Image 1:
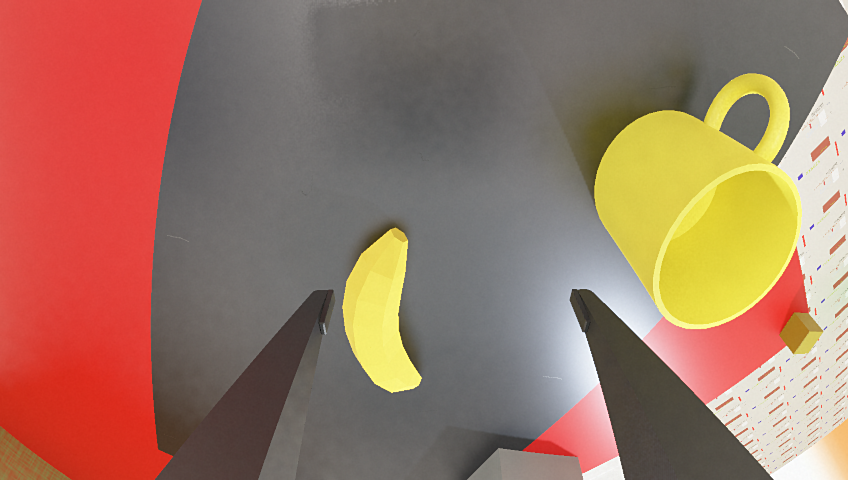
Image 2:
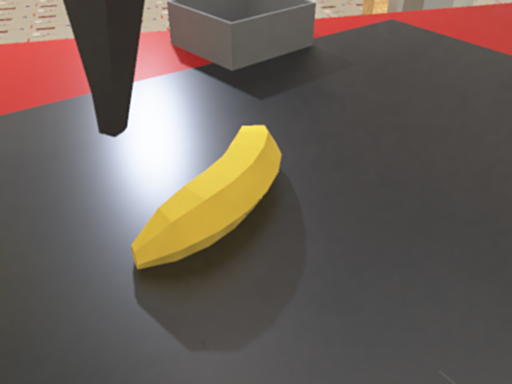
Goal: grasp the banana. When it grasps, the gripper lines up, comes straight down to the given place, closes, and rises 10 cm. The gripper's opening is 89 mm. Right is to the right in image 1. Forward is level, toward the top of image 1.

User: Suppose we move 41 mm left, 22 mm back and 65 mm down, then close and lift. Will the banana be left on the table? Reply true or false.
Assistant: true

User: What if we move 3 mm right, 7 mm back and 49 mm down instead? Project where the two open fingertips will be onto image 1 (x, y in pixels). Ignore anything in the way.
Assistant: (361, 242) and (546, 242)

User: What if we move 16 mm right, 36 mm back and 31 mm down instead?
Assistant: (389, 313) and (570, 311)
